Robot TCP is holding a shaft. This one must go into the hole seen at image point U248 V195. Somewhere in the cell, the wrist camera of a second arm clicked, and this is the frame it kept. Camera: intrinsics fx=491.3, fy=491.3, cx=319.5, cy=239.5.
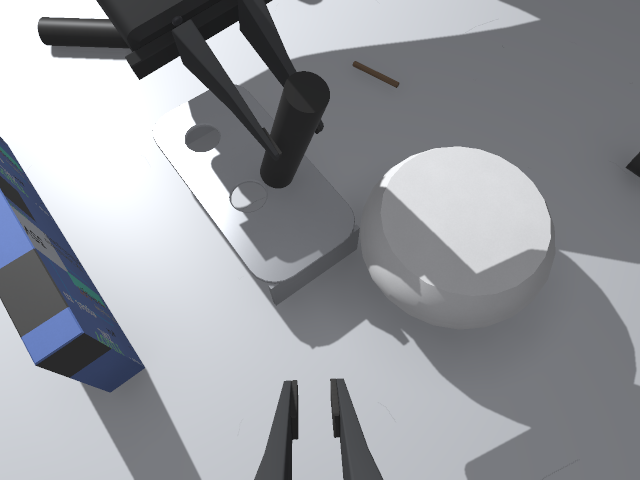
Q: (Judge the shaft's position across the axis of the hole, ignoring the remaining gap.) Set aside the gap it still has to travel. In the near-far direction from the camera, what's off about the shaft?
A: It's too far from the camera.

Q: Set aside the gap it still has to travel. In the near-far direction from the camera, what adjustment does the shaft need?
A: Move it nearer the camera.

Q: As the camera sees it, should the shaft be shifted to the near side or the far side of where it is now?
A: the near side

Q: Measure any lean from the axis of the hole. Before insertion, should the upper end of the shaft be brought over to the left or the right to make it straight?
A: left

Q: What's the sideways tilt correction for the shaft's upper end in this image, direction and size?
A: Left, 11.6°

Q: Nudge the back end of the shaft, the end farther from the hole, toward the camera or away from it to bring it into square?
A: Away from it

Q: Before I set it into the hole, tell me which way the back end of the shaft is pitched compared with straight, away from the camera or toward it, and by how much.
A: Toward the camera by 12.1°

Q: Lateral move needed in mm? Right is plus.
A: -18.8 mm

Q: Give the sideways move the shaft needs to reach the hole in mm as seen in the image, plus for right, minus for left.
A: -18.8 mm
